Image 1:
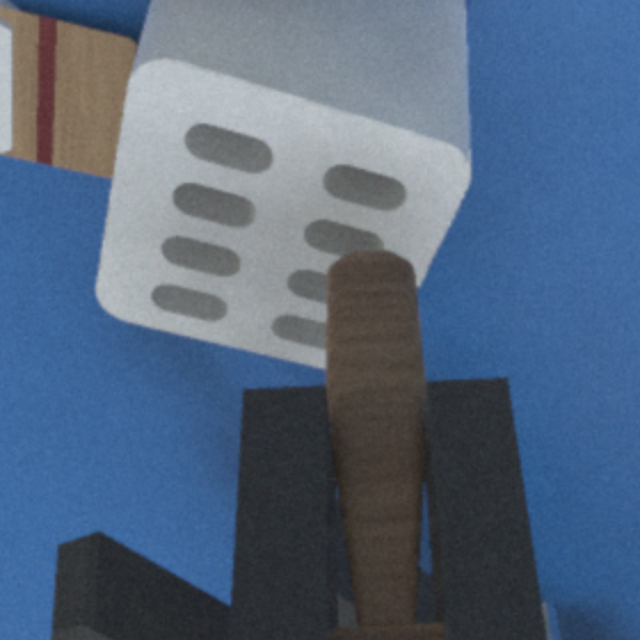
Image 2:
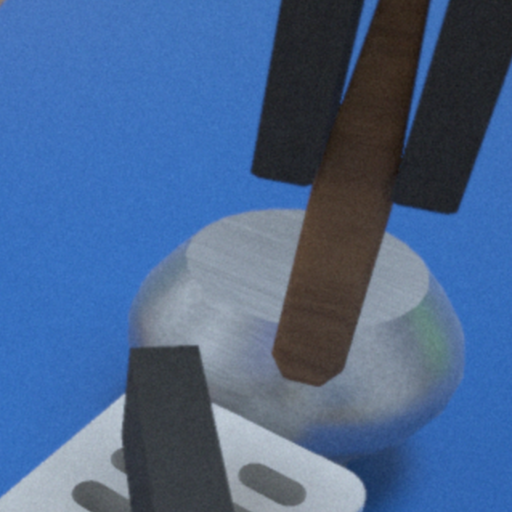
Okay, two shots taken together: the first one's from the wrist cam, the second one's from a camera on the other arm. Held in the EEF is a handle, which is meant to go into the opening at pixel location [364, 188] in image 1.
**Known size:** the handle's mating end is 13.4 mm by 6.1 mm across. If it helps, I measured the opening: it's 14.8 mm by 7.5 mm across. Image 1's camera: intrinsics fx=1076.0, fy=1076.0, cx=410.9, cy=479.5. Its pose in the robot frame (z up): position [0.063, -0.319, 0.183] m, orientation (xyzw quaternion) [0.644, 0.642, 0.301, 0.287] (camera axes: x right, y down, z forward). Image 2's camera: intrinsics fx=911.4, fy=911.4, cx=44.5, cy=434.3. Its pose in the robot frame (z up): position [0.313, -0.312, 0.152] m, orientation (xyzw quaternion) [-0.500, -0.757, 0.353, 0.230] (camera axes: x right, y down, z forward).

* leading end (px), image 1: [370, 260]
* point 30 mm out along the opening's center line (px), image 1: [357, 313]
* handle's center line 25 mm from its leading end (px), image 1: [374, 360]
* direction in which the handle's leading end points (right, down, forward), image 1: [-0.05, -0.70, 0.72]
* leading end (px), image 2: [302, 378]
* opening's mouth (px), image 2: [271, 484]
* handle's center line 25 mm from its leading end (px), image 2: [335, 256]
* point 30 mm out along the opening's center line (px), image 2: [289, 371]
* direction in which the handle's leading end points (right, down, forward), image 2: [-0.06, 0.80, 0.59]
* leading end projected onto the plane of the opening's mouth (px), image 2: [287, 467]
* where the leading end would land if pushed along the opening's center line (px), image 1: [375, 160]
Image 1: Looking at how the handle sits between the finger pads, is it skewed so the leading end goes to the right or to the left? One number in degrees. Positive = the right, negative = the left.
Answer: 0
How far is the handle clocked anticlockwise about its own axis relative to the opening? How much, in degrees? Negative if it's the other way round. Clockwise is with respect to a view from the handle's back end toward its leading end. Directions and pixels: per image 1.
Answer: +20
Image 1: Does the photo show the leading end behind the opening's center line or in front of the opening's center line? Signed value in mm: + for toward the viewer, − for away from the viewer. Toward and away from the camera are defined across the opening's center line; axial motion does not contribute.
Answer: +5.9
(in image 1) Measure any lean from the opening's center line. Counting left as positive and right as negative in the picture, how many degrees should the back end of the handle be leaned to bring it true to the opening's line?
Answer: 3°
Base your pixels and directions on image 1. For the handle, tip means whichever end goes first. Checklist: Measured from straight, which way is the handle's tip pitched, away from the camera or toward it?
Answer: The tip is pitched 10° away from the camera.
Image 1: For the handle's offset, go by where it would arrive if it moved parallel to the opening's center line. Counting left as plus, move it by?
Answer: 1.5 mm
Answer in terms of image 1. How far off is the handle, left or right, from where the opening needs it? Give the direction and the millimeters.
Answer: 1.5 mm right
